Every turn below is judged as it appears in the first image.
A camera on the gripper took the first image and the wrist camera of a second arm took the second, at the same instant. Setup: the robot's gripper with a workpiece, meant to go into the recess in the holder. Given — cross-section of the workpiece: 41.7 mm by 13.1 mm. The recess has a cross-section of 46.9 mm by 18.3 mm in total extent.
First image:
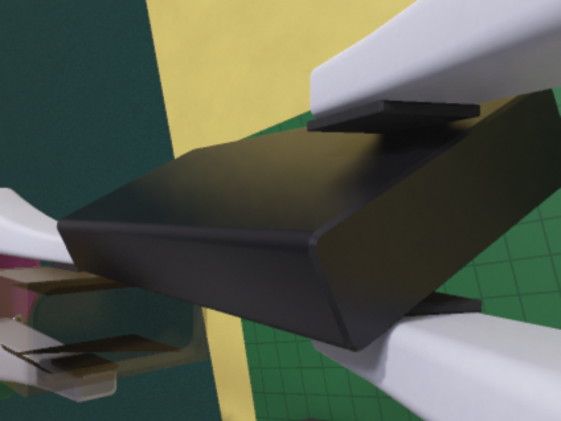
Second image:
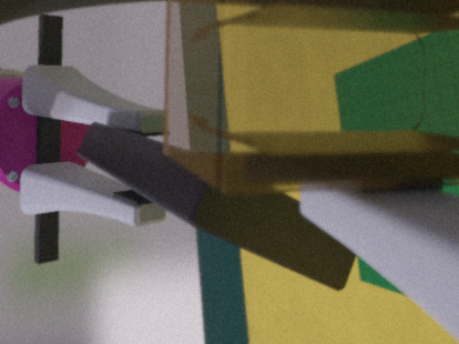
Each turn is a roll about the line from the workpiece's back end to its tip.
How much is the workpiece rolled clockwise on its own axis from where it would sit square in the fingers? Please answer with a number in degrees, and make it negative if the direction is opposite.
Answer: -26
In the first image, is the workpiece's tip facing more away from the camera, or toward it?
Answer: Away
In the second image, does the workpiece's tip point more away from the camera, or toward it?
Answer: Toward
